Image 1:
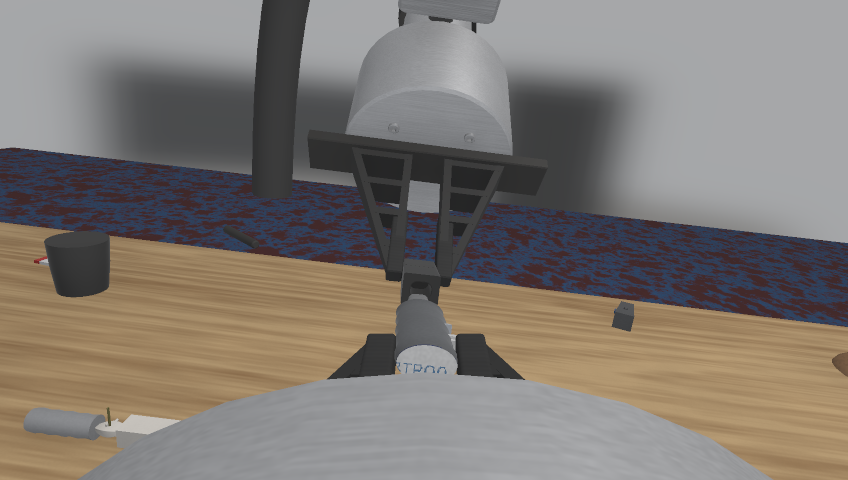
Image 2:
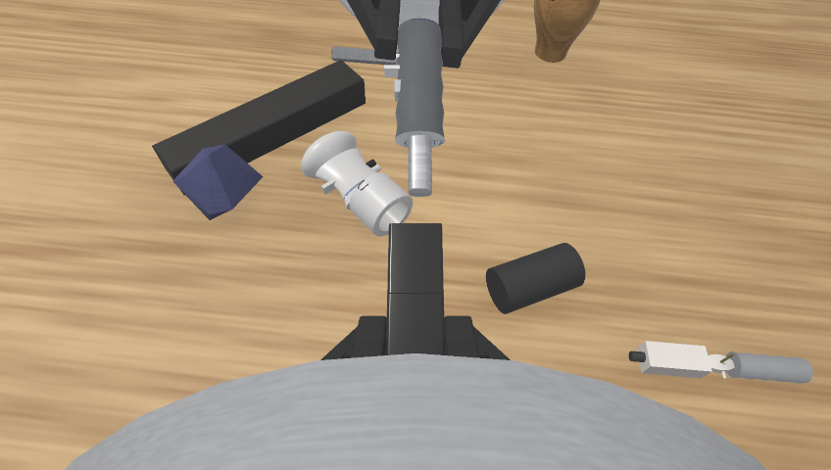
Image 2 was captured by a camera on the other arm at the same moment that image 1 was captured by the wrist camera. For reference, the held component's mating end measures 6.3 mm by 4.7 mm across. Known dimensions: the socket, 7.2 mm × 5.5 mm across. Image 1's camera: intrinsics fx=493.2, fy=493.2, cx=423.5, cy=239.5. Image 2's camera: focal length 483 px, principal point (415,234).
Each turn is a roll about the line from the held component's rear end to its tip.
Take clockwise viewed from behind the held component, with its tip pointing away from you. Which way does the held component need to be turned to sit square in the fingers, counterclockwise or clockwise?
Counterclockwise
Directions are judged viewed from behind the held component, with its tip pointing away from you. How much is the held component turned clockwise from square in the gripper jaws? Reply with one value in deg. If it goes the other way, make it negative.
6.9
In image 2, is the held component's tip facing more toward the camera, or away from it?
Toward
